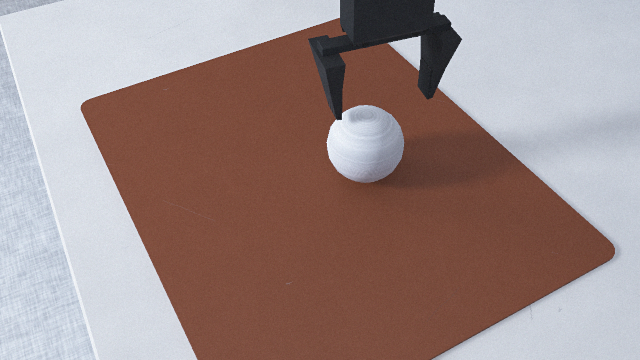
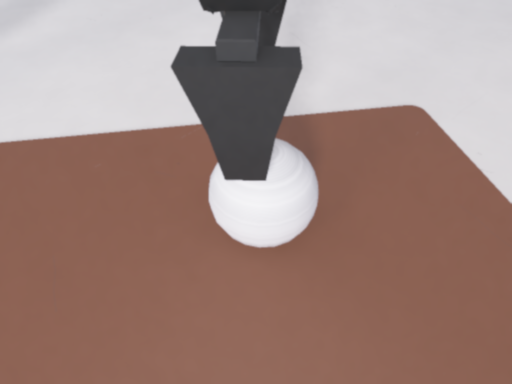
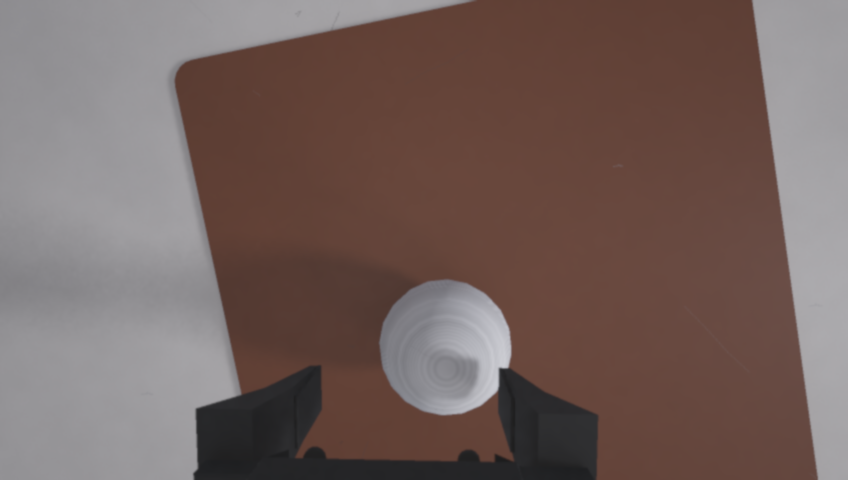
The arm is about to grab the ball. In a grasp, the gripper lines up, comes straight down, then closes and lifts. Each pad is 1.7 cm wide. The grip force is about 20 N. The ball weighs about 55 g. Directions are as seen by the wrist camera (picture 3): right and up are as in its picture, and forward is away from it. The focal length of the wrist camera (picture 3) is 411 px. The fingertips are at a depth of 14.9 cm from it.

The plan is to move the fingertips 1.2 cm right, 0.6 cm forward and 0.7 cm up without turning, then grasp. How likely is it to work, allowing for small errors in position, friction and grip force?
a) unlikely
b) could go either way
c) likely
a
